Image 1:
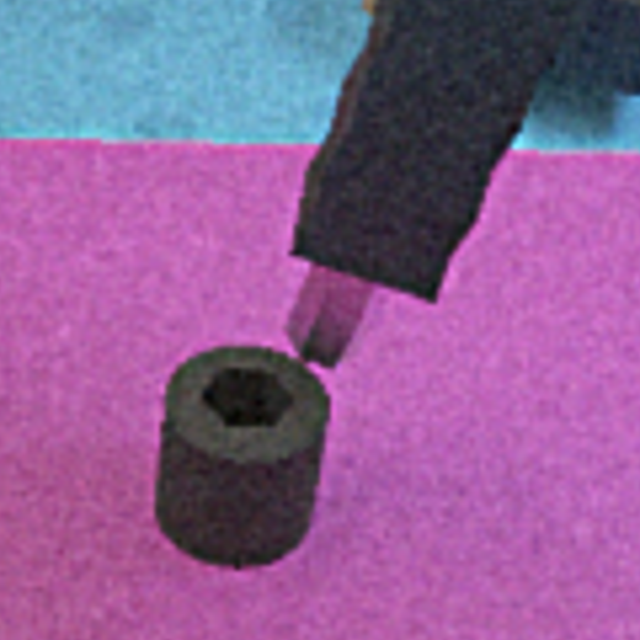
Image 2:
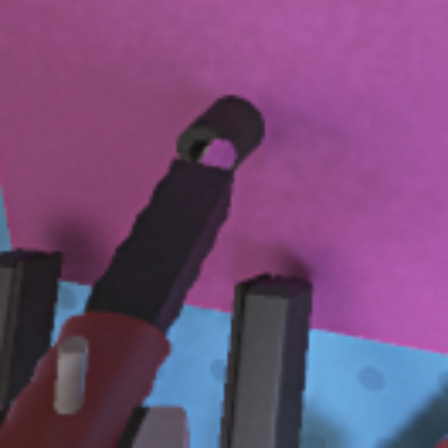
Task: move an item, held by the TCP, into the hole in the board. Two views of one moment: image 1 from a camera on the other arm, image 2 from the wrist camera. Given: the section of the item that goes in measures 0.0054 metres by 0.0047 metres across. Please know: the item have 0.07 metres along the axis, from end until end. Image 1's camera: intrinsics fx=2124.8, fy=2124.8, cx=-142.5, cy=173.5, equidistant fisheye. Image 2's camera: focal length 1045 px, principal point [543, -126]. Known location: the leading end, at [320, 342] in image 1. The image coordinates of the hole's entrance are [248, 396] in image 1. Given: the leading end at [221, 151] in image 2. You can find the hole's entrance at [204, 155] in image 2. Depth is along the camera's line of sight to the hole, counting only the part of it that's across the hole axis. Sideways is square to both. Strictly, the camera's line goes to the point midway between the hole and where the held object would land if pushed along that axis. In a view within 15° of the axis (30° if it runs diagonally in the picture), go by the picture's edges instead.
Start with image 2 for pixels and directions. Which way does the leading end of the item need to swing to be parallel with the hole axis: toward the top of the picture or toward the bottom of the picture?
down
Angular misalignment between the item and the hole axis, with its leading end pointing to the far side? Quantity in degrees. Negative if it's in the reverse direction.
7
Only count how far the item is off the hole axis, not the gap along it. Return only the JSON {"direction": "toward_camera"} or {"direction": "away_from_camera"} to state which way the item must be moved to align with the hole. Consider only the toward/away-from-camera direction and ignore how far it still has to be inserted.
{"direction": "away_from_camera"}
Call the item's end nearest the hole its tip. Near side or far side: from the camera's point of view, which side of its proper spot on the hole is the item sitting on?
Near side
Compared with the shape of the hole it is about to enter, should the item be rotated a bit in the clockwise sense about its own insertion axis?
No
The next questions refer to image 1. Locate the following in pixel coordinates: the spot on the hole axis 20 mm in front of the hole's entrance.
[278, 156]
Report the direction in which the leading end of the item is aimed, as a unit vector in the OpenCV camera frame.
[-0.18, 0.74, 0.65]
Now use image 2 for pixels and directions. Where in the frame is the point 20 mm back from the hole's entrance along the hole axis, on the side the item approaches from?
[133, 225]
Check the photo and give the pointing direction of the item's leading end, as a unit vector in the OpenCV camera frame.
[0.03, -0.33, 0.94]
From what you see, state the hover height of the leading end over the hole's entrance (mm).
2.3 mm
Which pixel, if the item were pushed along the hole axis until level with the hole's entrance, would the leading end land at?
[228, 144]
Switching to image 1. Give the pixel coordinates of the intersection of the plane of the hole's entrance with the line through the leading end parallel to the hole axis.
[316, 368]
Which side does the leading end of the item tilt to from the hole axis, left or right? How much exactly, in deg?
left, 12°
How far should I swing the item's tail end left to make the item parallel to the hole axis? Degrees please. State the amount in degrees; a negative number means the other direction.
12
